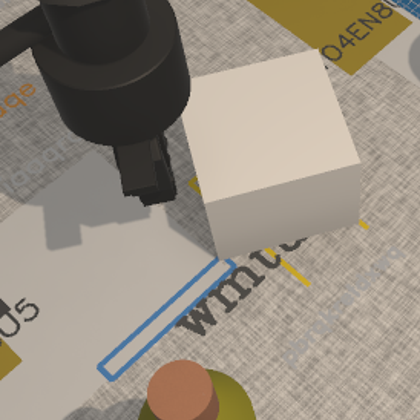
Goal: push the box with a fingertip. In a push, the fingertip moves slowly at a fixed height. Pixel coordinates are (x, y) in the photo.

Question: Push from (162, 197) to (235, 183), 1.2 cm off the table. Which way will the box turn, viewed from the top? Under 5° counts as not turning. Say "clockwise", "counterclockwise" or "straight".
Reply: straight
